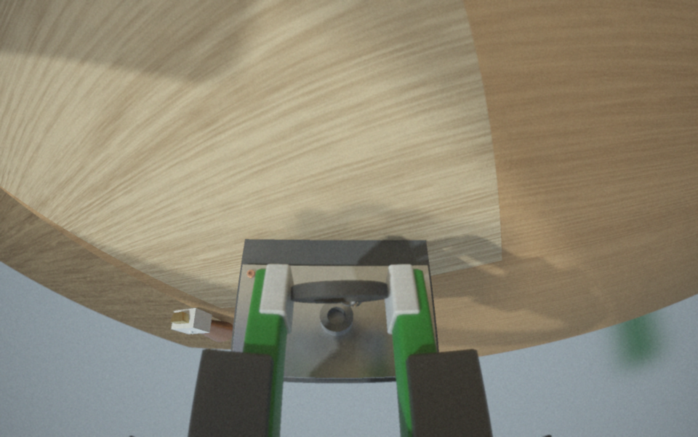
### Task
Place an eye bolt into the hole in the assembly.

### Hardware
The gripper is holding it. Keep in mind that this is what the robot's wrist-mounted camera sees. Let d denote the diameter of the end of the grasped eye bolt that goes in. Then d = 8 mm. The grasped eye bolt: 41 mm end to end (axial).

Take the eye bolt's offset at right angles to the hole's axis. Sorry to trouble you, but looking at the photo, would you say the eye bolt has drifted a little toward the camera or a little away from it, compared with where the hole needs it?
away

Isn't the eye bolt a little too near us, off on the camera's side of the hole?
No

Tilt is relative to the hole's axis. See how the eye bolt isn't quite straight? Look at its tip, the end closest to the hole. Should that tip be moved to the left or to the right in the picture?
Left

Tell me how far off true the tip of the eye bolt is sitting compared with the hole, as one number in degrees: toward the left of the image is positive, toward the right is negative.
-15.3°

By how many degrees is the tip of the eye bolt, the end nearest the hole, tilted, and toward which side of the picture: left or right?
15.3° to the right

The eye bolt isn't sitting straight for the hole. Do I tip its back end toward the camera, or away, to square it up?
Away

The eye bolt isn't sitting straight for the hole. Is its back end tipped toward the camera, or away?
Toward

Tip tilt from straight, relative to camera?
14.6° away from the camera.

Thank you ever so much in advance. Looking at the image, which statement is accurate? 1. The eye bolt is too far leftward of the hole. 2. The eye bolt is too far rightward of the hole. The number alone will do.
2

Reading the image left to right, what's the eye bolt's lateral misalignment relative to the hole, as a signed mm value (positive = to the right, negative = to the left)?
+7.5 mm

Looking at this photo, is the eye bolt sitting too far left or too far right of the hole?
It's sitting too far right.
